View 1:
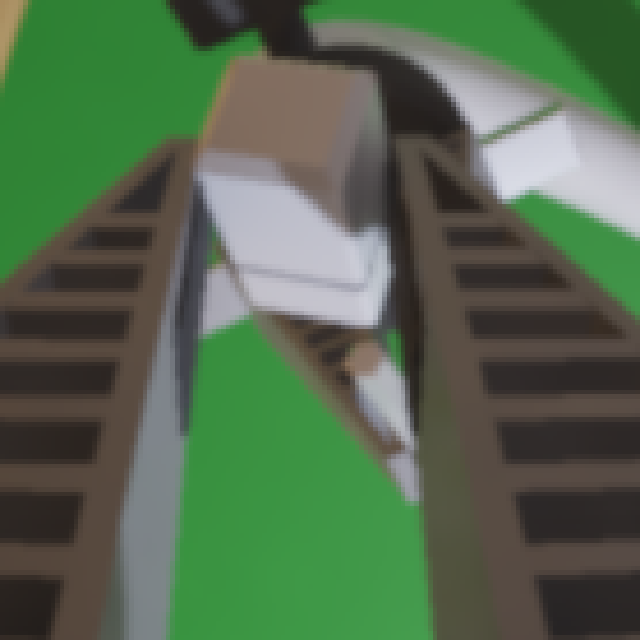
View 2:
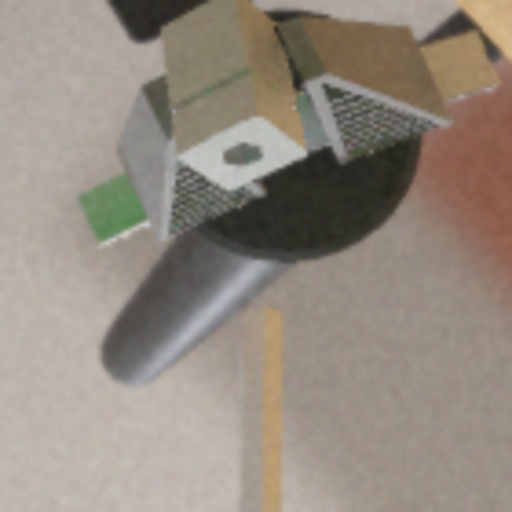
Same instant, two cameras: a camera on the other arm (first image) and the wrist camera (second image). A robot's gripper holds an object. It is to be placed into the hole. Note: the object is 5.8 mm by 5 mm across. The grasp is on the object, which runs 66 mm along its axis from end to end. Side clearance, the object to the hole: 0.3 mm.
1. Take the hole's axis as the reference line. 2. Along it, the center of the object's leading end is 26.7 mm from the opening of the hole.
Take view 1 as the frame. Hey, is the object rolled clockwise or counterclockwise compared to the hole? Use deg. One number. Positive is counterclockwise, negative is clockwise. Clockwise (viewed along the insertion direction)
-13.3
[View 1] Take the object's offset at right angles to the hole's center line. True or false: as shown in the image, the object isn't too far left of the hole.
True
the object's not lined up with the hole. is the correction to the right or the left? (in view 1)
to the left
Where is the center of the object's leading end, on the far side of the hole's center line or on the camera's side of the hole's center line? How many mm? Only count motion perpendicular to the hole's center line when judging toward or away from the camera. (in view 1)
camera's side, 0.4 mm
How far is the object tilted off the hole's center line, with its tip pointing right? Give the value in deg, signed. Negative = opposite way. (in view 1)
-8.2
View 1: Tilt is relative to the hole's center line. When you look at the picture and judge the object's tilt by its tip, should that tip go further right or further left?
The tip should go further right.
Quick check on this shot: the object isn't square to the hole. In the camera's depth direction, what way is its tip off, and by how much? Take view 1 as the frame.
Toward the camera, 2.5°
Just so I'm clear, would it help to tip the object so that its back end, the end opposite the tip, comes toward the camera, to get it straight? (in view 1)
Yes
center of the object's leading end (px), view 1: [365, 359]
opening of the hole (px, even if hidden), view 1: [326, 261]
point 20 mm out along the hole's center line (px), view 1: [349, 337]
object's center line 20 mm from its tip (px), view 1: [397, 403]
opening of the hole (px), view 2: [243, 154]
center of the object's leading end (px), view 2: [260, 312]
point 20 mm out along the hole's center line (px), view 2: [262, 268]
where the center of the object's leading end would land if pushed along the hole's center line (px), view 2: [235, 157]
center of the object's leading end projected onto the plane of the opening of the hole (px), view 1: [336, 261]
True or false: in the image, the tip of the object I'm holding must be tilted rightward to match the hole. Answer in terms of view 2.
False
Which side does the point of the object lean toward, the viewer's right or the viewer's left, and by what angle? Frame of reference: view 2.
The viewer's right, 8.2°
